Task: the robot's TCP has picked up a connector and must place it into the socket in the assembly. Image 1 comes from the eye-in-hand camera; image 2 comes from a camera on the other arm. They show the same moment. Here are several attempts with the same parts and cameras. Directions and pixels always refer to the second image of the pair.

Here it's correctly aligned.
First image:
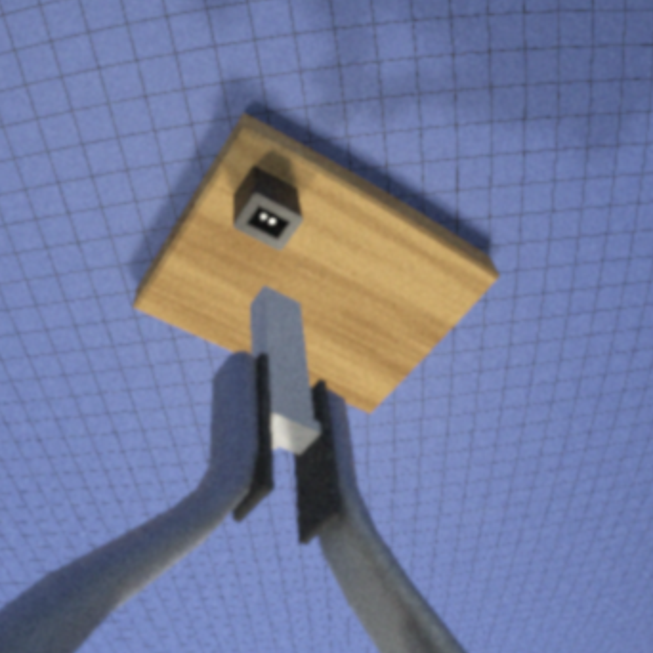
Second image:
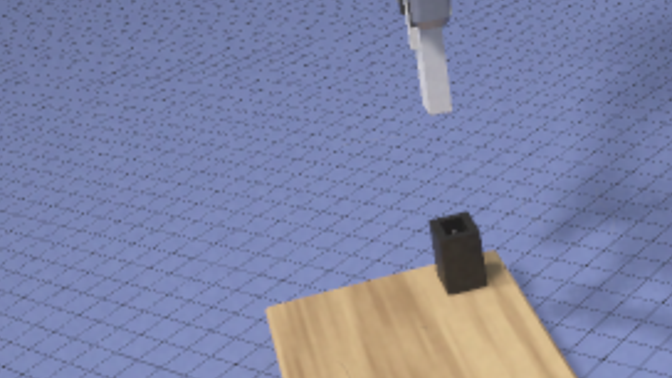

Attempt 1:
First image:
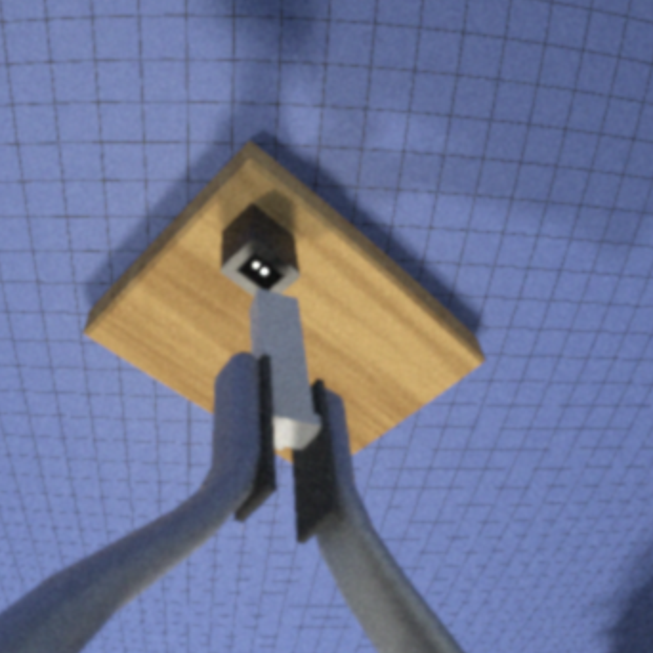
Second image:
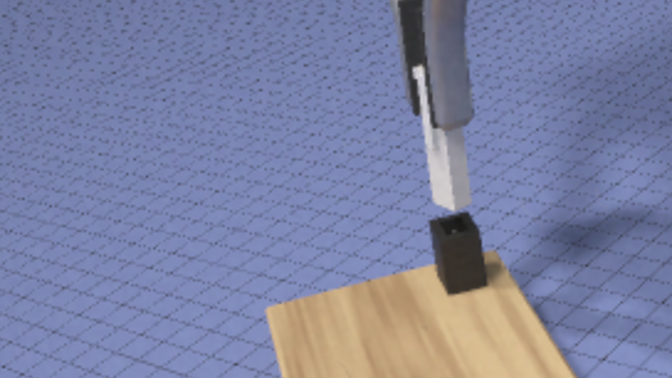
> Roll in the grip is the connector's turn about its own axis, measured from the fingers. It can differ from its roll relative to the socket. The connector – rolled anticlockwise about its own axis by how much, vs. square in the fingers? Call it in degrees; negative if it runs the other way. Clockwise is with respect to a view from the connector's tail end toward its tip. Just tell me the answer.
15

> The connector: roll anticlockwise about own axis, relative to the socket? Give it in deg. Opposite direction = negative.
26

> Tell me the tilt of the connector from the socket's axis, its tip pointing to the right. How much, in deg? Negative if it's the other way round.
-1

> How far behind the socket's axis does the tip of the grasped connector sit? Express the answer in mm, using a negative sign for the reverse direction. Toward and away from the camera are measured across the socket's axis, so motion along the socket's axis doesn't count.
-2.6

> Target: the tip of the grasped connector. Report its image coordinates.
(452, 204)

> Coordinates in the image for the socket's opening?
(453, 226)
